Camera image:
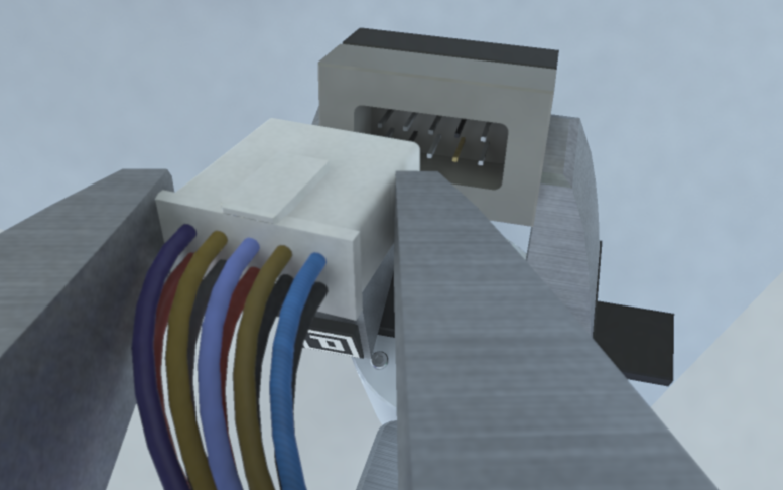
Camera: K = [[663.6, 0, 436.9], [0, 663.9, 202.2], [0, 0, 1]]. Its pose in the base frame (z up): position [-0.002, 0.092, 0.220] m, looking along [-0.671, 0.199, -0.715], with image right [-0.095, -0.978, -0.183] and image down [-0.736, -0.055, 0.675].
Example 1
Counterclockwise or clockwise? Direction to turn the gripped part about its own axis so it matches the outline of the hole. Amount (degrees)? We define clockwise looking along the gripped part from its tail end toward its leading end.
1° clockwise

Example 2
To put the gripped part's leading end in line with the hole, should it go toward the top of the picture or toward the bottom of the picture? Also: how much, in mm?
1.0 mm down

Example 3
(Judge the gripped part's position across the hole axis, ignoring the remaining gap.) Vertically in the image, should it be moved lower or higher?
Lower

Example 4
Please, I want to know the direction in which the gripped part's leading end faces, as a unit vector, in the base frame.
[-0.21, -0.10, -0.97]

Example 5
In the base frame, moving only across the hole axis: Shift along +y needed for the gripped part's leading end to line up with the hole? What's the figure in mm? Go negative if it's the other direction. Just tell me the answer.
-10.8

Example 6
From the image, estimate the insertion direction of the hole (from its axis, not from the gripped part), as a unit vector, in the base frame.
[-0.25, 0.01, -0.97]

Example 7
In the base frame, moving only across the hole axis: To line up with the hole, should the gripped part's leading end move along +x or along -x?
-x

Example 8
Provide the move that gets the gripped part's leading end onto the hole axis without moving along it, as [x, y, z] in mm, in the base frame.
[-1.5, -10.8, 0.3]

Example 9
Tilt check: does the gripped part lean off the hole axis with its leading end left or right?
right

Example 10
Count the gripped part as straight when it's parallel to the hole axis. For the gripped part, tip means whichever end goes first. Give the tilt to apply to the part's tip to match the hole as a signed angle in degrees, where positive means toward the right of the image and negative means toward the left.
-6°

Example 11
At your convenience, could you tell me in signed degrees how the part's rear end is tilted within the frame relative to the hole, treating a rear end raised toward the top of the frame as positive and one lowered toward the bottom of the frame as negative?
-3°

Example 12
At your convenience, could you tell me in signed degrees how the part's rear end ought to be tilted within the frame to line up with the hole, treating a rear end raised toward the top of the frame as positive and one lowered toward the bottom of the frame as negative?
+3°

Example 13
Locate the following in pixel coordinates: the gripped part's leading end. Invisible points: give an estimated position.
x=343, y=162

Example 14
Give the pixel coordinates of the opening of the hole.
x=428, y=148

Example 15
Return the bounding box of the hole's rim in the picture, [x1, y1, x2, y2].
[353, 104, 509, 191]

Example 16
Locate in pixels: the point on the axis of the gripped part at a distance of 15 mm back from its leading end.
x=295, y=213

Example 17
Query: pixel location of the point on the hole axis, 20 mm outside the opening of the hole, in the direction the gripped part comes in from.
x=398, y=207

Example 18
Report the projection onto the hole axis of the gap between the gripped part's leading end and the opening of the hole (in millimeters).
9.6

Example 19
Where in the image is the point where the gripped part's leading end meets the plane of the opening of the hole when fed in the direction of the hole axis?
x=362, y=137

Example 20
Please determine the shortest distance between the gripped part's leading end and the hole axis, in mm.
10.9
